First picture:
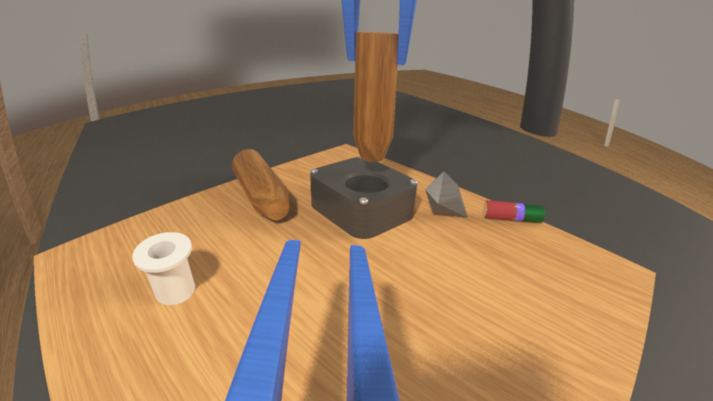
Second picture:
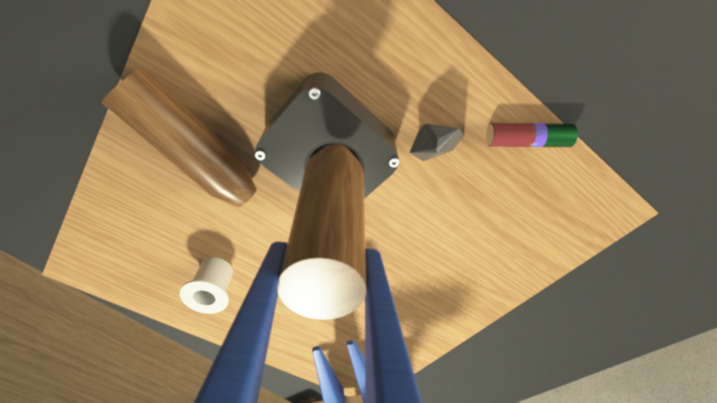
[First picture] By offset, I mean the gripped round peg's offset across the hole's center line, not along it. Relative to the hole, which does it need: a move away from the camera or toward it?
toward
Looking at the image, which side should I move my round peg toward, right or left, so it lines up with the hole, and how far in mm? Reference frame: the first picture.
Left, 3 mm
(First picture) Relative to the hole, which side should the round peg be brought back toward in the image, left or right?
Left
